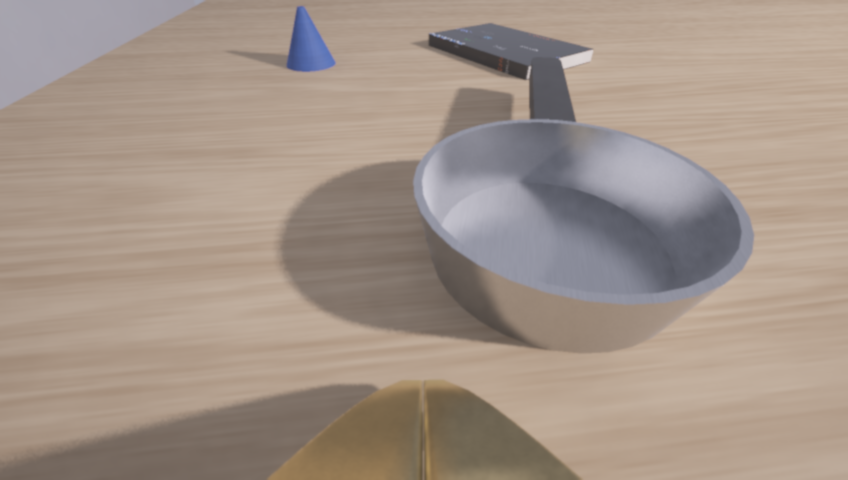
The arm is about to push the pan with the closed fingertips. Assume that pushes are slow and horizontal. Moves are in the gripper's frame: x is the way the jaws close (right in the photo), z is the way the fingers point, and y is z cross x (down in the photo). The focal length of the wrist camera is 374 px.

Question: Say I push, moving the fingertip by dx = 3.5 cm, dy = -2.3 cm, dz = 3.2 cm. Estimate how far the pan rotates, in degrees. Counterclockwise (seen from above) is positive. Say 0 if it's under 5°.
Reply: 0

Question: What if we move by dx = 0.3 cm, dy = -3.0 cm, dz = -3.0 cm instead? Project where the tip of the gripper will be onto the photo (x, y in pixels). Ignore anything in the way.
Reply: [438, 321]
